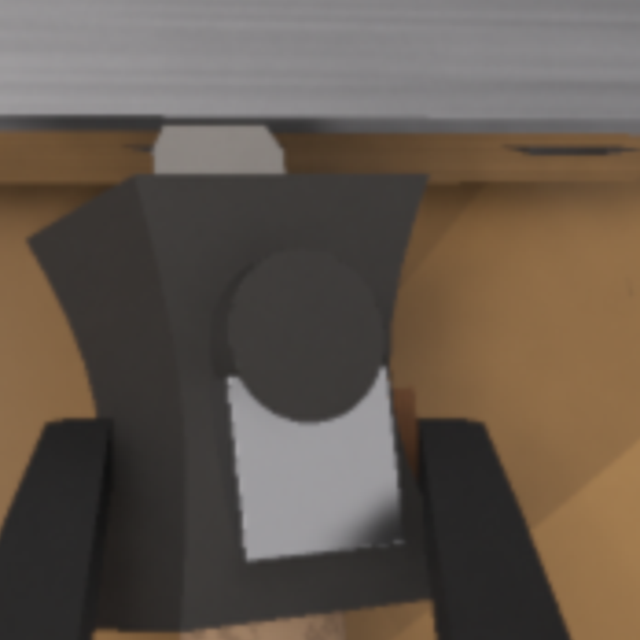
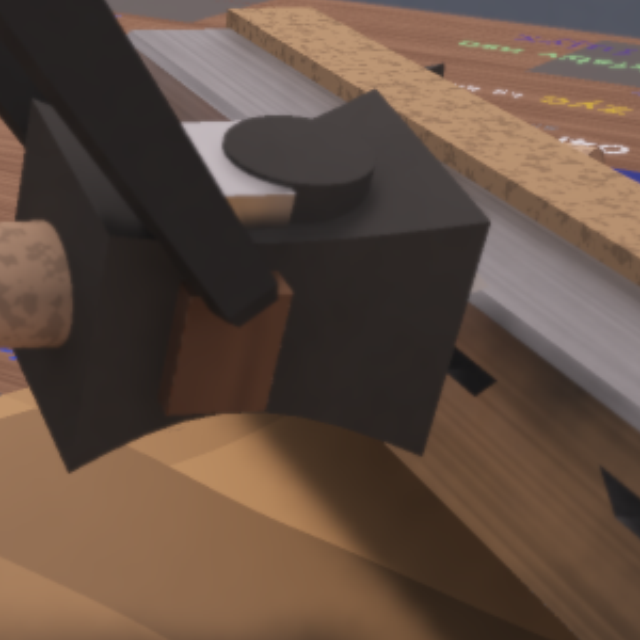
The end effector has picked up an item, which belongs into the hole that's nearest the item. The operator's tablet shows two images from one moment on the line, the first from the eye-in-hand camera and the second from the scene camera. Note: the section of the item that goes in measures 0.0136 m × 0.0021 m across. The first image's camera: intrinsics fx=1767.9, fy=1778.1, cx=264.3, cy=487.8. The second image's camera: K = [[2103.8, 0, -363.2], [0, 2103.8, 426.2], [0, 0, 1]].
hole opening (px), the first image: (201, 149)
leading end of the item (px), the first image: (211, 127)
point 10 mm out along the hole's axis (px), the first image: (206, 247)
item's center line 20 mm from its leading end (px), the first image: (233, 335)
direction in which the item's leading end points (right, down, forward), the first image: [-0.10, -0.99, 0.02]
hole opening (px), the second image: (460, 367)
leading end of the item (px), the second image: (466, 267)
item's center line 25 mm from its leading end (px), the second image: (244, 275)
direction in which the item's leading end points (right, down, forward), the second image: [0.99, -0.04, 0.10]
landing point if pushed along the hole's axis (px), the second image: (470, 266)
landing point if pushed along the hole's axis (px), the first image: (211, 122)
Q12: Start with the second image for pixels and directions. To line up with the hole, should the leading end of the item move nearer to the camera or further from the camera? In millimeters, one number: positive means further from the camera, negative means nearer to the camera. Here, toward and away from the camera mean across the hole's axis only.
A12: 2.6
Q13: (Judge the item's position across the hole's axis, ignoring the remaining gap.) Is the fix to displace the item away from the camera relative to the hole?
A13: Yes
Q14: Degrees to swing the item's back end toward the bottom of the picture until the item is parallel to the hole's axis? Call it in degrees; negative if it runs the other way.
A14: -1
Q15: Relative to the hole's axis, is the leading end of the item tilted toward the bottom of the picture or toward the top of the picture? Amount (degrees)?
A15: 1° up
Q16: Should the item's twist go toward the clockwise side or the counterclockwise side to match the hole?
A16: counterclockwise
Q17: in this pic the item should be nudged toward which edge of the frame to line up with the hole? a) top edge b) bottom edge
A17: b
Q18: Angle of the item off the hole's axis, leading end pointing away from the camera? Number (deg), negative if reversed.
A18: 3
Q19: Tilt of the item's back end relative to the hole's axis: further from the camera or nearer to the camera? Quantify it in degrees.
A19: 3° nearer
